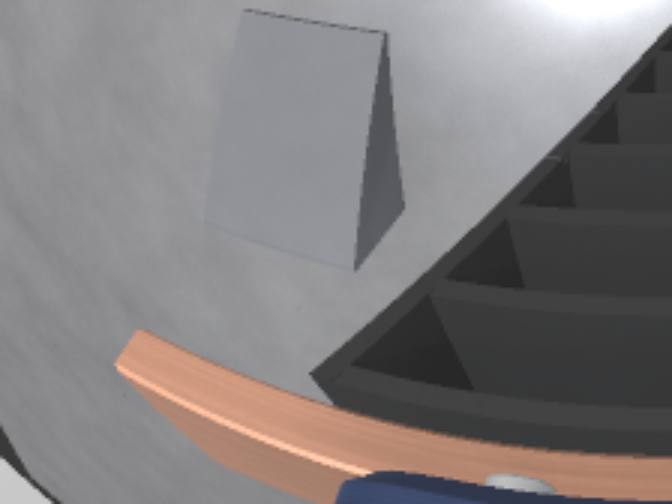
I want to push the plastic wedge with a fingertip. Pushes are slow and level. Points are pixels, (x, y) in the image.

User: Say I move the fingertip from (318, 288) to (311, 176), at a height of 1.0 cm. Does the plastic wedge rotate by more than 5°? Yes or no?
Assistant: No
